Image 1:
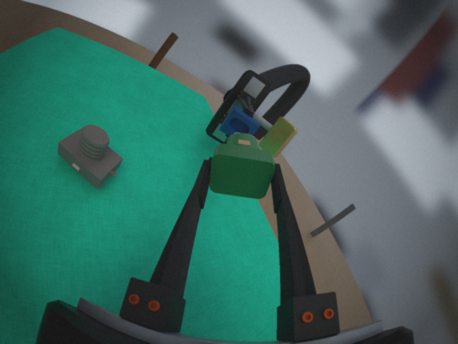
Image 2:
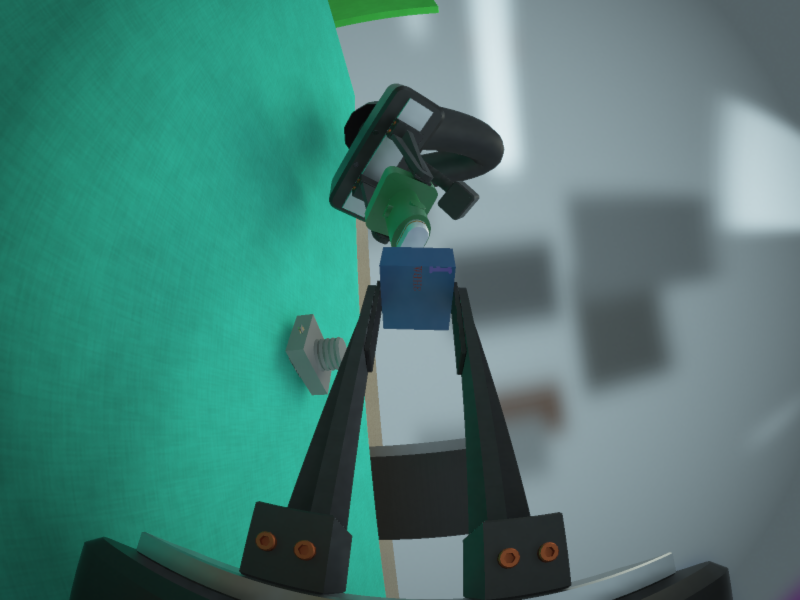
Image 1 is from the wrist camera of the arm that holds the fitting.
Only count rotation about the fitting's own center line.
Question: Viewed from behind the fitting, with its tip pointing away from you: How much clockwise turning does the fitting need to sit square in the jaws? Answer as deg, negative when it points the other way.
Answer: -7
